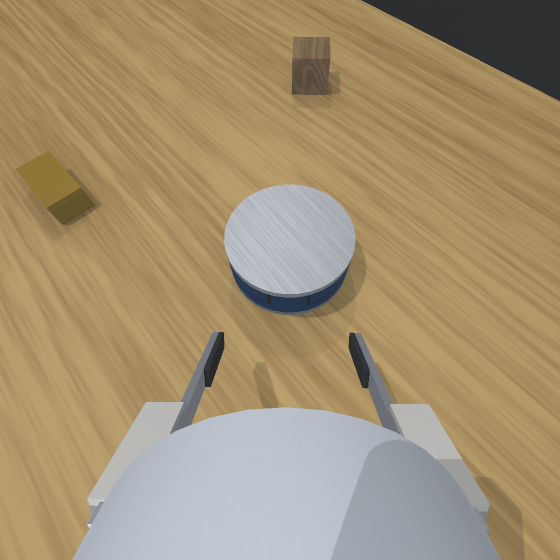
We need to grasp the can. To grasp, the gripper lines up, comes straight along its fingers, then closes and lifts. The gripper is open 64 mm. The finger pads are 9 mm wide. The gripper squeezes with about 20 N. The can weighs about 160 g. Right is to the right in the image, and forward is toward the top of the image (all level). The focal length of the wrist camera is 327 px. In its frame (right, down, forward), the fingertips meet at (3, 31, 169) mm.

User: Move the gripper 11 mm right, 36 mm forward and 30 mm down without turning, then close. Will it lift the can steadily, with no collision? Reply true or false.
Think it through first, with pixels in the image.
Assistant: Open fingertips: (252, 298) and (351, 298)
Their height above the table: 17 mm
Way in: a finger hits the can at (252, 292).
Answer: false

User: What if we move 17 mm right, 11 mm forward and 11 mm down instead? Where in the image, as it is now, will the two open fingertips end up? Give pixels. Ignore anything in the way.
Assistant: (260, 325) and (374, 325)

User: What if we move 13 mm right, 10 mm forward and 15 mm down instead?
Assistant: (252, 329) and (365, 330)

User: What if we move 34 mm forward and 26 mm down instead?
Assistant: (235, 299) and (336, 299)

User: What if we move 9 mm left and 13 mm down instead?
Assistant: (212, 346) and (328, 346)

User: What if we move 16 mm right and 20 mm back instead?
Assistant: (253, 378) and (385, 379)

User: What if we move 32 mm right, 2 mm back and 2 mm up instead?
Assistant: (286, 341) and (413, 342)

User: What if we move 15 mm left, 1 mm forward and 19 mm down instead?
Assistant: (203, 347) and (315, 348)

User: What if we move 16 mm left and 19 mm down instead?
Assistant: (201, 348) and (314, 349)
